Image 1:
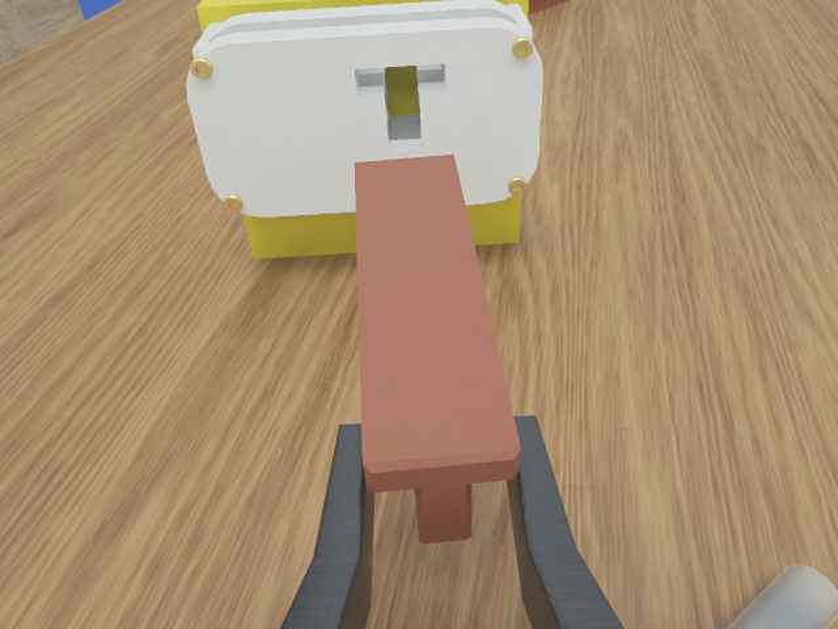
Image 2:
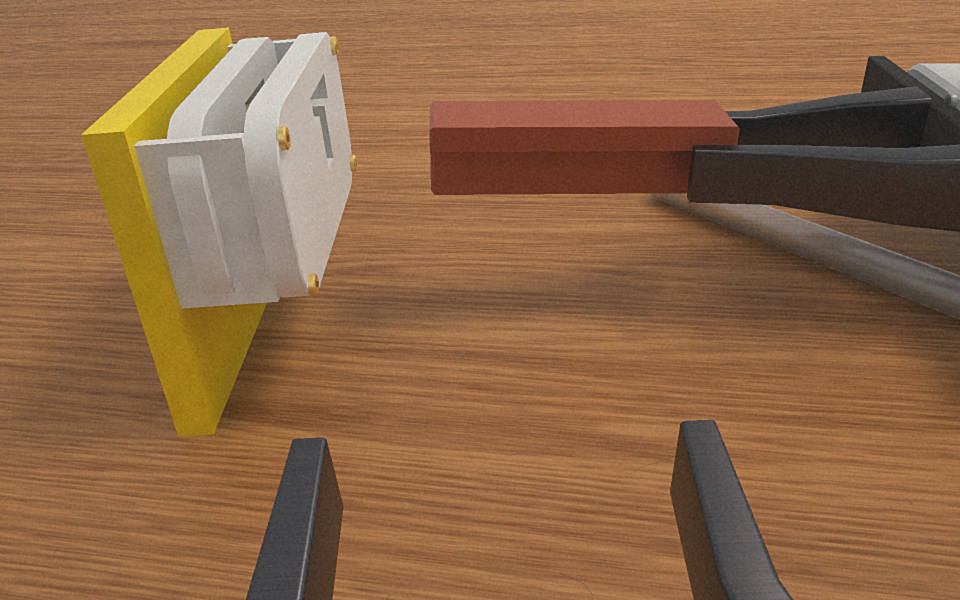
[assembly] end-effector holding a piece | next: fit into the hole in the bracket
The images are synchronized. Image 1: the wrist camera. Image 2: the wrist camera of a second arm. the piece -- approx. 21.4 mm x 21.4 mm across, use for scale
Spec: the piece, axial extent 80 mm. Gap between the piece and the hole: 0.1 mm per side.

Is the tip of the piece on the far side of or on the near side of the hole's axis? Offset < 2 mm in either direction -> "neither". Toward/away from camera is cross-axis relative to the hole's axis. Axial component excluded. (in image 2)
far side
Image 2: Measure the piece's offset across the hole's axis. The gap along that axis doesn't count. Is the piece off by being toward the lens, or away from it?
Away from the lens, 3 mm.
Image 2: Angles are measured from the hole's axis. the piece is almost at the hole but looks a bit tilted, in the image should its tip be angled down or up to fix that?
its tip should be angled down.
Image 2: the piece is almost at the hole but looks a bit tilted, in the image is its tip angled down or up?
its tip is angled up.
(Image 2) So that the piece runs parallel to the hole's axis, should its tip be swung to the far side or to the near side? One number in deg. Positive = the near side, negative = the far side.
-4
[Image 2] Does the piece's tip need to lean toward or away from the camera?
It needs to lean away from the camera.
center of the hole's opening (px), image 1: (402, 110)
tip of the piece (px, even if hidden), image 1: (406, 198)
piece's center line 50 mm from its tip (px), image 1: (426, 357)
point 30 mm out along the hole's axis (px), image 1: (405, 164)
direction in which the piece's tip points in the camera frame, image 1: [-0.08, -0.67, 0.74]
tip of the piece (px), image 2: (430, 152)
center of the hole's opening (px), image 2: (324, 125)
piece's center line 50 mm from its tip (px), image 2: (614, 151)
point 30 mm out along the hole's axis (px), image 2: (436, 116)
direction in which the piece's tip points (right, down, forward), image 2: [-1.00, 0.01, -0.04]
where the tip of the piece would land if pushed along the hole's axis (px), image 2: (330, 159)
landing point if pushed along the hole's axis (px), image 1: (404, 146)
